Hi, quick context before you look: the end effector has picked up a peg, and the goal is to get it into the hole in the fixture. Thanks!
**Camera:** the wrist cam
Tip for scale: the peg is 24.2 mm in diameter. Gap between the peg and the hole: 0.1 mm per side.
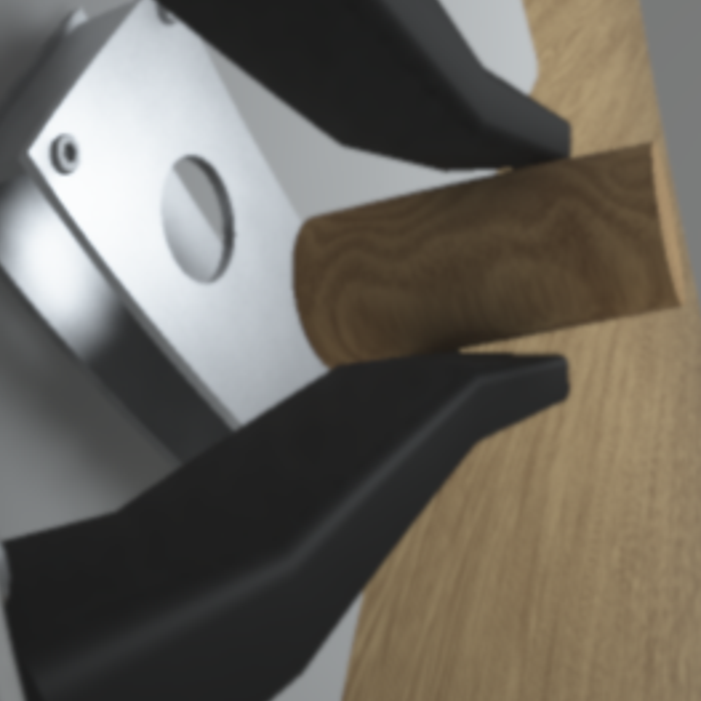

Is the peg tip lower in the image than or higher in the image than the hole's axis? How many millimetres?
lower, 17.1 mm
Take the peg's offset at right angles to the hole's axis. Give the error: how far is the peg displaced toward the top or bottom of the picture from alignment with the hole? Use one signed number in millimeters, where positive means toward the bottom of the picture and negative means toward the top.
+17.1 mm
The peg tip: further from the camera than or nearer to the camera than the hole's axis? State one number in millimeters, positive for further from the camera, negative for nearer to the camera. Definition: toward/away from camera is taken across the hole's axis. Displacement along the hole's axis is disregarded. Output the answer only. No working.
-21.2
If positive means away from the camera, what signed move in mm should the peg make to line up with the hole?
+21.2 mm
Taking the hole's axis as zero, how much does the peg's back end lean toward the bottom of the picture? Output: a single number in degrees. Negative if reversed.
-1
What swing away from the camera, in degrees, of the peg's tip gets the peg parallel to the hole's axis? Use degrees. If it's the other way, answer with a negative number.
+4
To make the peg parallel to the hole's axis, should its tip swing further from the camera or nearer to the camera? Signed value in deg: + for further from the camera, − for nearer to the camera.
+4
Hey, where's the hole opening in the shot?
(199, 218)
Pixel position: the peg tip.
(329, 294)
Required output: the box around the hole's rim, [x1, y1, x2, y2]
[160, 154, 235, 284]
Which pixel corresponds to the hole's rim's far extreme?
(233, 213)
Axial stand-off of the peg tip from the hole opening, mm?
39.5 mm
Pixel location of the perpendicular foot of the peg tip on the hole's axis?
(368, 177)
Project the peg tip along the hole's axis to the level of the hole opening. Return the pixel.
(150, 331)
